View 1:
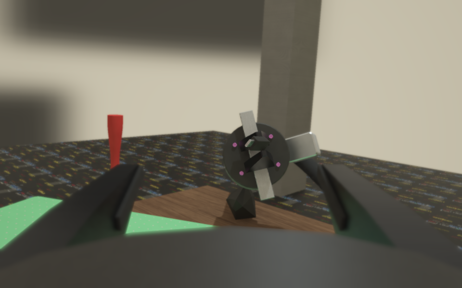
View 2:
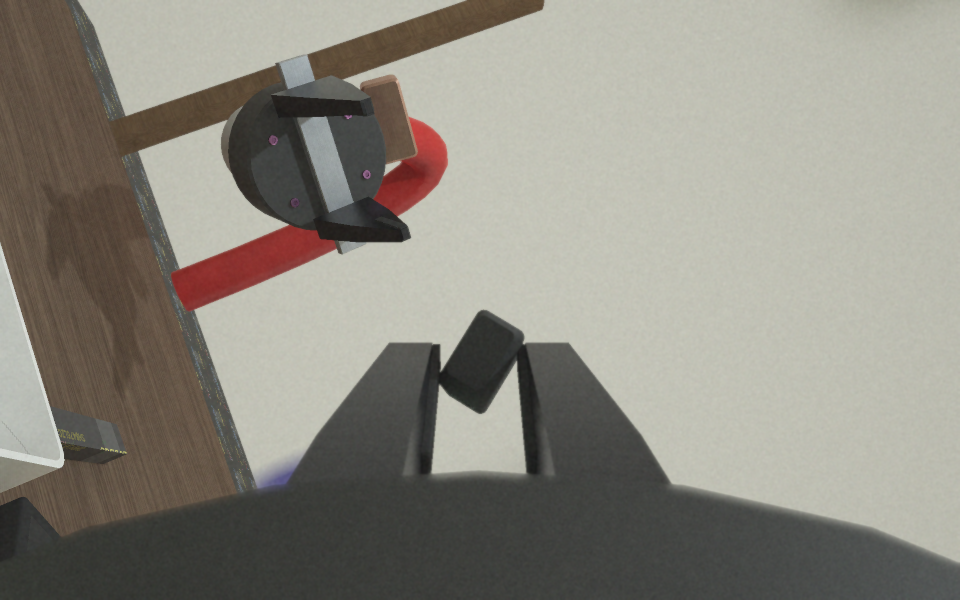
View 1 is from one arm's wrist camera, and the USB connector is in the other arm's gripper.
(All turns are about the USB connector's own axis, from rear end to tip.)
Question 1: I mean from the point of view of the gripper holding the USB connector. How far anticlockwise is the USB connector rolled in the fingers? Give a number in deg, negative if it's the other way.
-31.5
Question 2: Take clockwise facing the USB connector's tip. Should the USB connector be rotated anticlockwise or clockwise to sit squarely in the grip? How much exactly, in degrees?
clockwise, 31.5 deg
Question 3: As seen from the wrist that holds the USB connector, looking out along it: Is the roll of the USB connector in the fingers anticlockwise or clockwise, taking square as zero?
clockwise
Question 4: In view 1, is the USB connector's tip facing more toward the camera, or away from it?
toward
